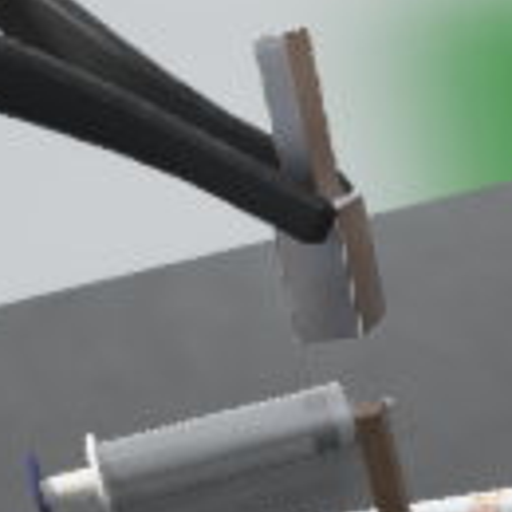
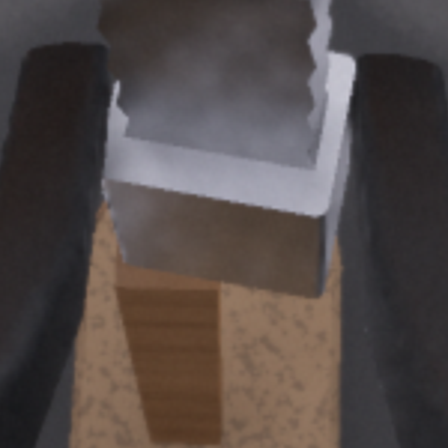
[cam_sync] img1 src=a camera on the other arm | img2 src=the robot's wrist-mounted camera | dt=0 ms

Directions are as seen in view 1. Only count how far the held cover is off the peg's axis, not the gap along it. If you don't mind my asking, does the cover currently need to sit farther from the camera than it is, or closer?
farther

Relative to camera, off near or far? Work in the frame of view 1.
Near

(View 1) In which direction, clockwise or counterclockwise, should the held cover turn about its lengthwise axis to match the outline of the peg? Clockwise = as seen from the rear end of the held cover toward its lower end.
Counterclockwise

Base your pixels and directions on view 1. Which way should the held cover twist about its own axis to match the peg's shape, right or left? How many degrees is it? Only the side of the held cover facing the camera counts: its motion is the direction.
Right, 9°

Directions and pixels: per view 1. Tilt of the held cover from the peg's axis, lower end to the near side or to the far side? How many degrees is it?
Near side, 2°

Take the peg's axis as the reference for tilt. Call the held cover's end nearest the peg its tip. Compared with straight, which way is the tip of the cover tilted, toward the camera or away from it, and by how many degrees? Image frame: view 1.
Toward the camera, 2°

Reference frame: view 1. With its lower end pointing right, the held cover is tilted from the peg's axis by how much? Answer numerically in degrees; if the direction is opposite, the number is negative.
-2

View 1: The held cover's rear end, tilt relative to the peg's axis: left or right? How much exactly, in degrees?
Right, 2°

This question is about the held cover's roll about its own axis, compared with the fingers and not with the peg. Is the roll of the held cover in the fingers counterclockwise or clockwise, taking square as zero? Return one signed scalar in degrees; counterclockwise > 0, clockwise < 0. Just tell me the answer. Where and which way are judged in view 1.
-10
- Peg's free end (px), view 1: (369,408)
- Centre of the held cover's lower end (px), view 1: (343,329)
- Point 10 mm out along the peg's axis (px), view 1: (351,337)
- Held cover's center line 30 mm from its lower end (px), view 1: (293,93)
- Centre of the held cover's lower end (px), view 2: (236,212)
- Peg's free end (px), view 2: (166,261)
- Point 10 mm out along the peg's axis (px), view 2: (161,219)
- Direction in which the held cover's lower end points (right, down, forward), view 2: [0.02, 0.37, 0.93]
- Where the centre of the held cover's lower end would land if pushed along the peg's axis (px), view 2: (236,264)
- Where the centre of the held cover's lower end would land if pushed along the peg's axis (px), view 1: (365,418)
